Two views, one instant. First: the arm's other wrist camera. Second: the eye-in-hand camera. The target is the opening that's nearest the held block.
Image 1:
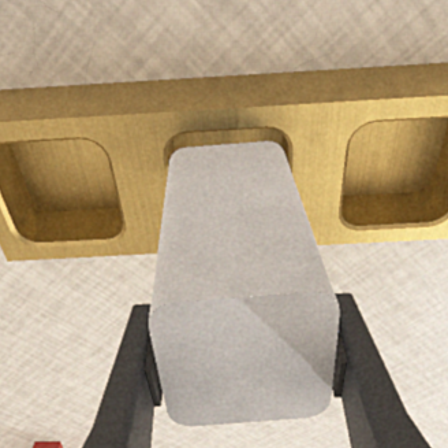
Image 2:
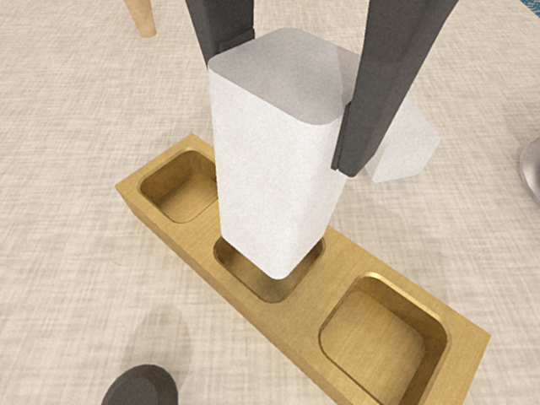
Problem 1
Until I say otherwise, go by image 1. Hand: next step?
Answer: Swing the held block's tail end 5.7 degrees further from the camera, pivoting on its tip. Move the held block 2.8 mm further from the camera. Then slide it straight in.
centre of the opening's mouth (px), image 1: (229, 187)
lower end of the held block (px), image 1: (229, 198)
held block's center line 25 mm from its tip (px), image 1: (233, 241)
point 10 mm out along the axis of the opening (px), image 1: (230, 204)
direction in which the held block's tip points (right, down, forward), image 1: [-0.04, -0.60, 0.80]
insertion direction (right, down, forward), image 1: [-0.01, -0.67, 0.74]
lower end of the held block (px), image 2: (273, 230)
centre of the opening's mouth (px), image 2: (269, 246)
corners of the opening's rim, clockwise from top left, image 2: (208, 250), (265, 197), (329, 242), (274, 308)
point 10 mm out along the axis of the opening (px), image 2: (269, 235)
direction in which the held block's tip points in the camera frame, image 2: [-0.08, 0.62, 0.78]
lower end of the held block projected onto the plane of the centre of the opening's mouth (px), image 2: (273, 242)
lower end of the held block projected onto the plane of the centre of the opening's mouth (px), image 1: (228, 180)

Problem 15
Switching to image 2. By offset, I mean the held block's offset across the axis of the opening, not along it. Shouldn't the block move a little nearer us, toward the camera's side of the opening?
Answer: Yes

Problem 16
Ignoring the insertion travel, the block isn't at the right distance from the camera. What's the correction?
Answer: Bring it closer to the camera.
